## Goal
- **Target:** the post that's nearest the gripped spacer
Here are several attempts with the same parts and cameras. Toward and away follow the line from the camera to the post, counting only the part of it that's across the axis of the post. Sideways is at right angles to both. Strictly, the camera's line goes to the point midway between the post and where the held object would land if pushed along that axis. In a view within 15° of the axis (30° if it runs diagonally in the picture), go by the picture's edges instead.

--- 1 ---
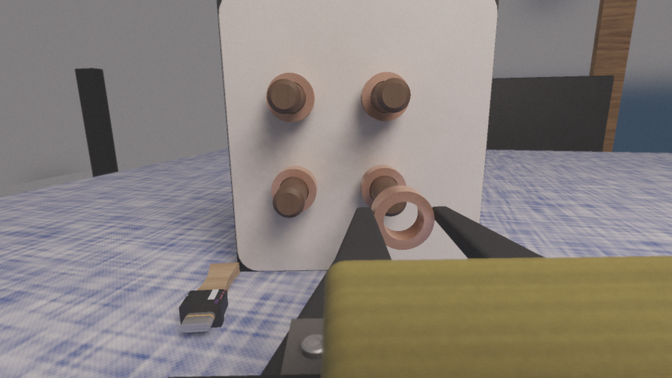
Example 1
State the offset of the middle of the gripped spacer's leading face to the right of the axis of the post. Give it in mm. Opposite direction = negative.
+0.2

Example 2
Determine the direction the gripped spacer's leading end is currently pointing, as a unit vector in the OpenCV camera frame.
[-0.02, -0.23, 0.97]

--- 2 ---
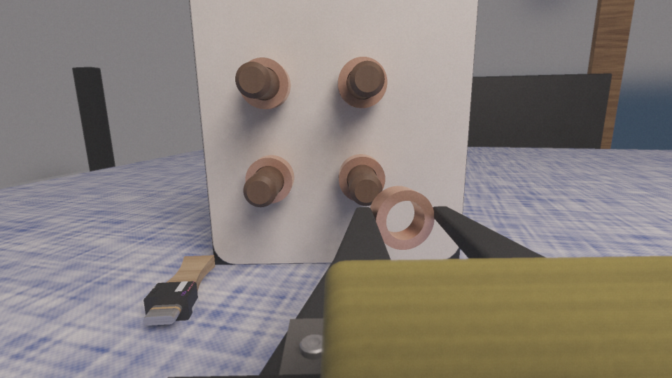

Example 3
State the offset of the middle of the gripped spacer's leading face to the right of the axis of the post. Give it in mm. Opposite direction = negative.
+6.9

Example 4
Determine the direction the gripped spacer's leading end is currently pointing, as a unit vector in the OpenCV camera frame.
[-0.18, -0.18, 0.97]

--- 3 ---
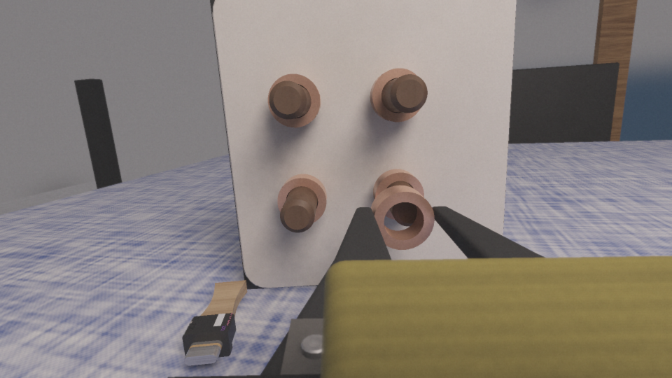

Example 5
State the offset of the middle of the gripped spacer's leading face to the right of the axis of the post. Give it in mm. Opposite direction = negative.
-5.1

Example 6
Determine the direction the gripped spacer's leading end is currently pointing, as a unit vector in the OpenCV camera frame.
[-0.04, -0.25, 0.97]

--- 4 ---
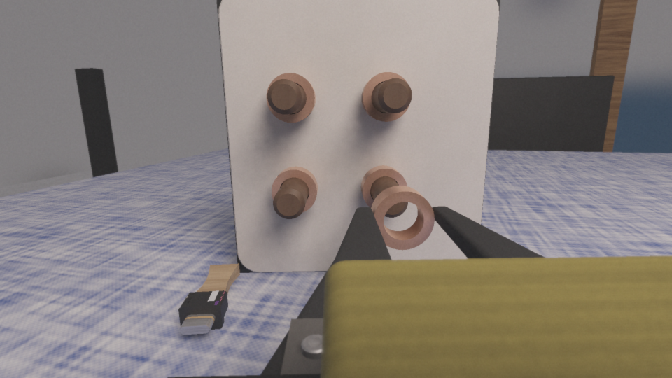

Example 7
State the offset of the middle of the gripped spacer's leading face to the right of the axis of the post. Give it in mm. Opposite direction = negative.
0.0

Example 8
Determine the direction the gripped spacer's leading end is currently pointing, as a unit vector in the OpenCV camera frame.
[-0.02, -0.23, 0.97]

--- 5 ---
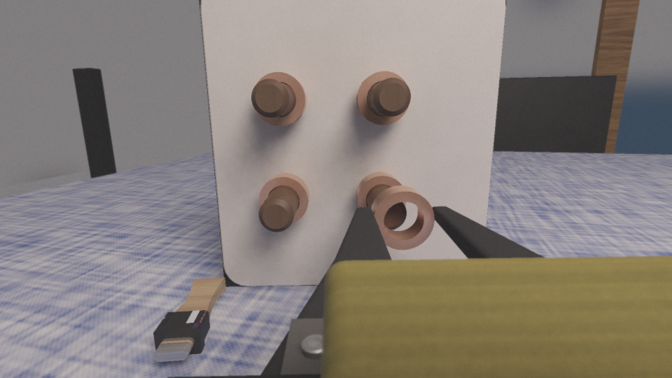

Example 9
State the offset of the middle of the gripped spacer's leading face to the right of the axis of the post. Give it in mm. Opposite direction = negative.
+3.5

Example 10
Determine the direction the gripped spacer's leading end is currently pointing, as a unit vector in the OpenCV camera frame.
[-0.02, -0.23, 0.97]

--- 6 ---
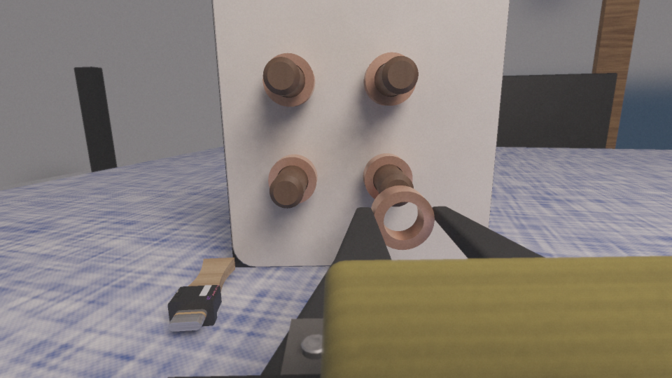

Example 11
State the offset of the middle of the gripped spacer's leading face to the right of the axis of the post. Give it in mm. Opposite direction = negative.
-0.2

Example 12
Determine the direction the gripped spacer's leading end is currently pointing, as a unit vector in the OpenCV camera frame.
[-0.01, -0.23, 0.97]

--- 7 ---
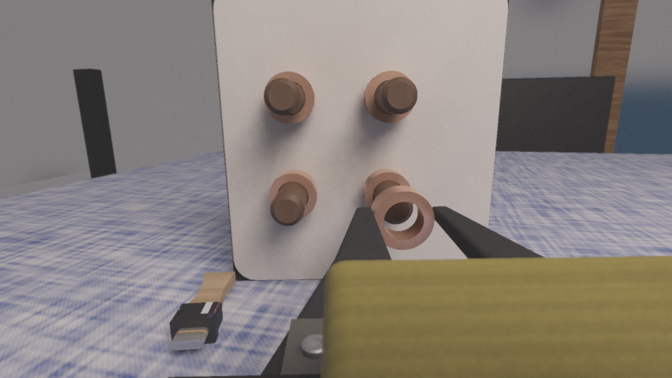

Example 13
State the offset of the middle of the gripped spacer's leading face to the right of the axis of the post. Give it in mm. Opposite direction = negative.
-0.3

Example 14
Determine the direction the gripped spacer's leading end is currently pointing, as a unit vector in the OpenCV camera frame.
[-0.02, -0.23, 0.97]

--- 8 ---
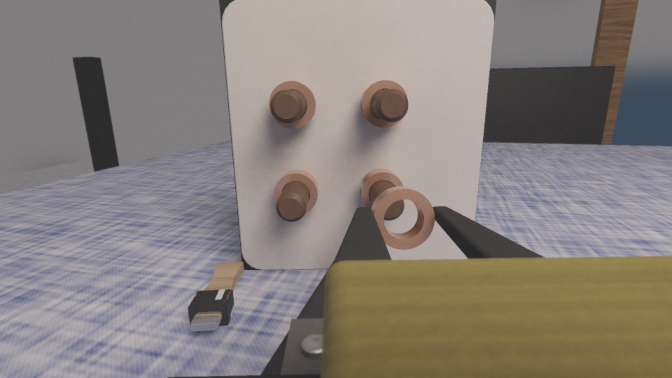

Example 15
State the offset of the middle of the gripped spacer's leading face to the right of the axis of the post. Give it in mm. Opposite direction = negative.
+2.0

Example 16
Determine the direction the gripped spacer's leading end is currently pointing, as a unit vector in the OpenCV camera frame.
[-0.02, -0.09, 1.00]
